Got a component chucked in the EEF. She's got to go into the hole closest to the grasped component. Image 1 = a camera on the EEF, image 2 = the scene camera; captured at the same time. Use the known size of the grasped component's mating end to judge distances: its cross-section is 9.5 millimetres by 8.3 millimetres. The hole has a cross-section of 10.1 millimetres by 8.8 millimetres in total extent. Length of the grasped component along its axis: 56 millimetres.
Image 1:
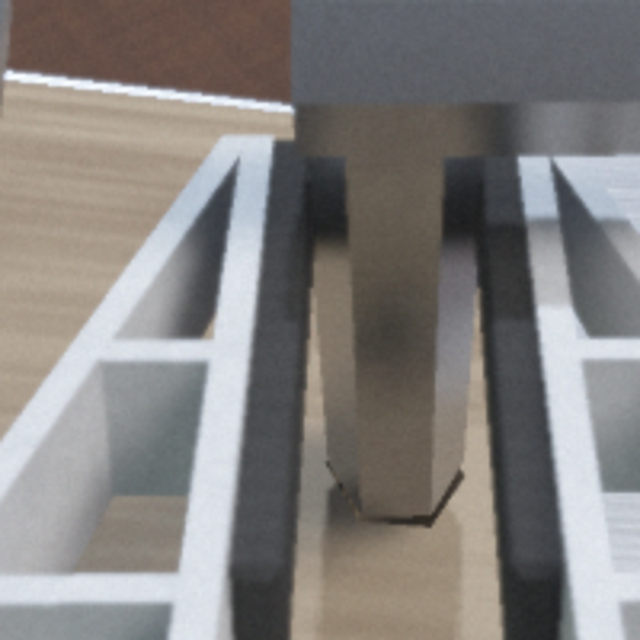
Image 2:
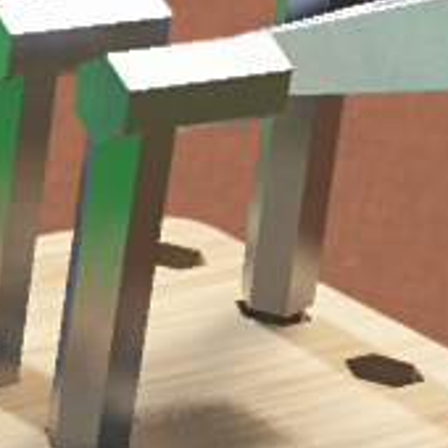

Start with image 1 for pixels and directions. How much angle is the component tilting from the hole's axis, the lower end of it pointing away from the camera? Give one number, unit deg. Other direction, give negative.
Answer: 10
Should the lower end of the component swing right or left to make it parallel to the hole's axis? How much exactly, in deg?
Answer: left, 8°
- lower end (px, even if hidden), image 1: [395, 463]
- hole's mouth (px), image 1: [395, 469]
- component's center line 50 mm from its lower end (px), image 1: [394, 66]
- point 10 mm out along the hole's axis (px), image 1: [422, 397]
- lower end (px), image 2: [276, 299]
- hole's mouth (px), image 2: [273, 310]
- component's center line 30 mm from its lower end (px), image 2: [305, 87]
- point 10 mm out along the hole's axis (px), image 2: [285, 236]
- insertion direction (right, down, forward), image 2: [-0.11, 0.91, 0.40]
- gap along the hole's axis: 1.8 mm
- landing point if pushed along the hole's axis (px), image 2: [274, 312]
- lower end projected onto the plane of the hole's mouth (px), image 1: [391, 476]
